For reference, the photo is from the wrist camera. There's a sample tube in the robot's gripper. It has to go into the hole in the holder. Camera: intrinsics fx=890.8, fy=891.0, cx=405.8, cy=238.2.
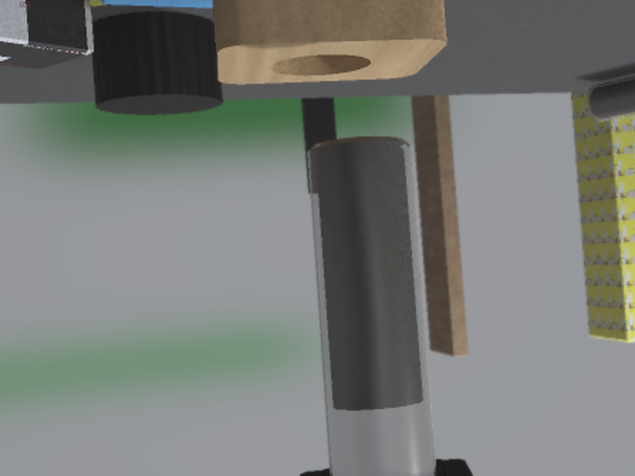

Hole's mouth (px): [320, 65]
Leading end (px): [359, 145]
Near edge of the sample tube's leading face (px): [359, 136]
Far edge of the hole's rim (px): [322, 75]
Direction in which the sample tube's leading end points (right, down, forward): [-0.08, -0.99, 0.07]
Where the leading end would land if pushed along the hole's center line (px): [352, 52]

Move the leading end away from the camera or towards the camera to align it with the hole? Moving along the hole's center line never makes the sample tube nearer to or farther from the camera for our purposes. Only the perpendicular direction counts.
Away

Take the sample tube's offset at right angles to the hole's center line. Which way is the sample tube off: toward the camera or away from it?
Toward the camera, 11.4 mm.

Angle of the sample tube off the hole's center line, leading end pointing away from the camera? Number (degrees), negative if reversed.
4

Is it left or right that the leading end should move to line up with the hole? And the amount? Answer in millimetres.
6.7 mm left

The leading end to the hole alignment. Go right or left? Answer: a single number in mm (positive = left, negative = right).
6.7
